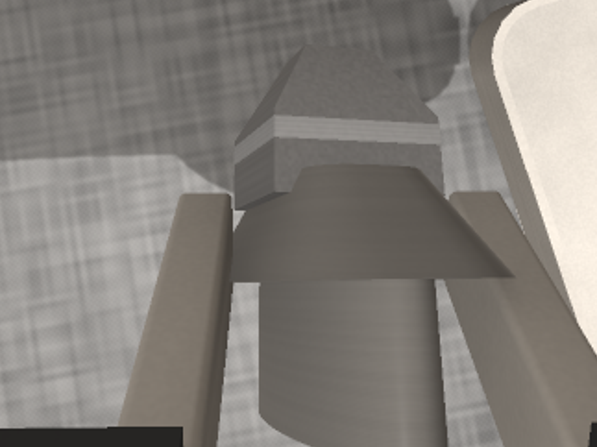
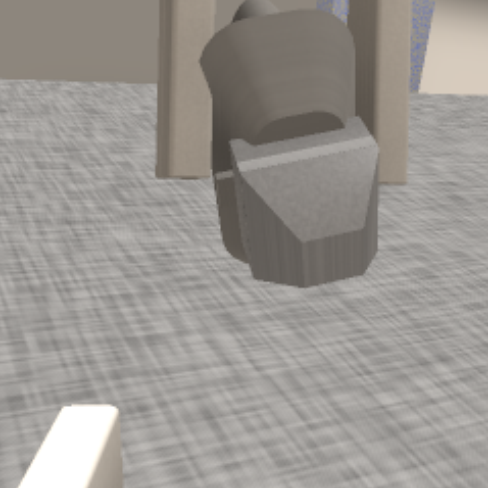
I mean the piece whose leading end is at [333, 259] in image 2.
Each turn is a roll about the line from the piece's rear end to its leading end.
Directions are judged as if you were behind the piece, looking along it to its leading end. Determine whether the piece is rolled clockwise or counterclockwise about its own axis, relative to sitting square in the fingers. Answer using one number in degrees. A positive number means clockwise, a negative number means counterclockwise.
16
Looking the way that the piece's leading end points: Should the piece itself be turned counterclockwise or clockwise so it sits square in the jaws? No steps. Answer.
Counterclockwise
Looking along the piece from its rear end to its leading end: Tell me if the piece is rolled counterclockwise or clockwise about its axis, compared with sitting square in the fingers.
Clockwise
